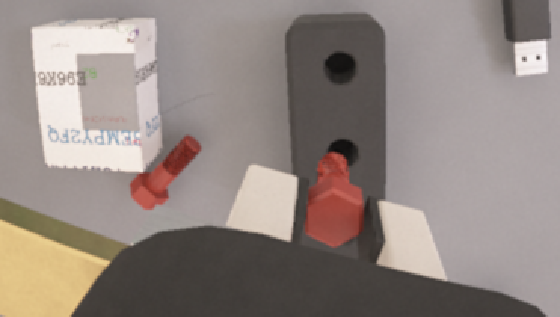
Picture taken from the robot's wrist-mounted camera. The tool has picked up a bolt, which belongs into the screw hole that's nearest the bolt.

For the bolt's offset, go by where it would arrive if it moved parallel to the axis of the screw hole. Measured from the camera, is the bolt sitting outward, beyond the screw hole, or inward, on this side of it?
Inward
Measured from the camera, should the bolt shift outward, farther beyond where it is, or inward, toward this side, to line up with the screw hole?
Outward
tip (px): (332, 166)
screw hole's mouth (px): (342, 154)
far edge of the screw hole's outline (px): (342, 169)
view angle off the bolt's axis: 22 degrees
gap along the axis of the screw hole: 18 mm
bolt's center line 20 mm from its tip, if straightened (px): (333, 198)
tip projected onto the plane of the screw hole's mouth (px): (332, 144)
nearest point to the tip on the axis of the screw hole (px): (343, 177)
